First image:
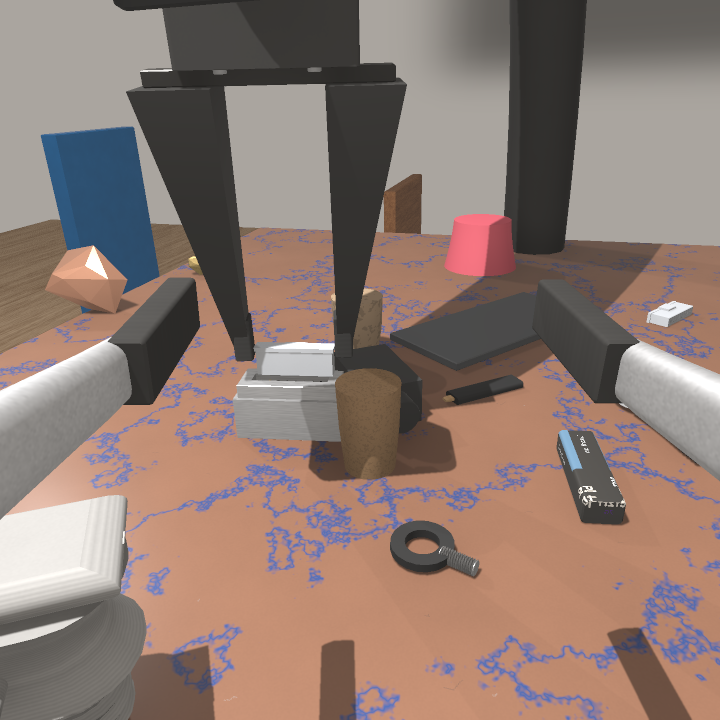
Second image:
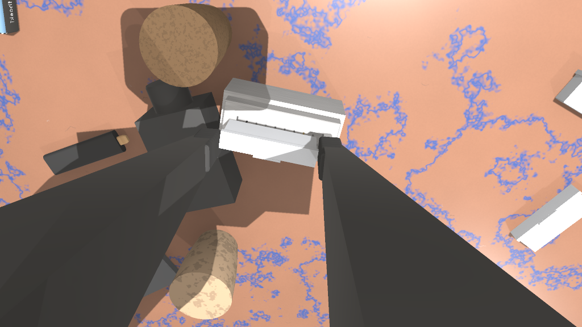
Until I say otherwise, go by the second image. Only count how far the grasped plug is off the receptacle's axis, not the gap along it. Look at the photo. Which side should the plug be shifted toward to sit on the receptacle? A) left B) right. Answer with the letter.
B
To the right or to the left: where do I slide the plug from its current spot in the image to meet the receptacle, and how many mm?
To the right, 3 mm
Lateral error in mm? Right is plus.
-3 mm
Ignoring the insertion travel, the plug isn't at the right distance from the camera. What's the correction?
Bring it closer to the camera.
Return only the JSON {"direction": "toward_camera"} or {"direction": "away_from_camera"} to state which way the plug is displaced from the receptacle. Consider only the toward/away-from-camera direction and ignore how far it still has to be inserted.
{"direction": "away_from_camera"}
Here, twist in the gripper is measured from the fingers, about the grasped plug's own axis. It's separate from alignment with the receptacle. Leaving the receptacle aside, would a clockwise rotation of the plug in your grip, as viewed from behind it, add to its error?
Yes
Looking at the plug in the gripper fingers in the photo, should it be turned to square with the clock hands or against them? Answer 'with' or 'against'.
against
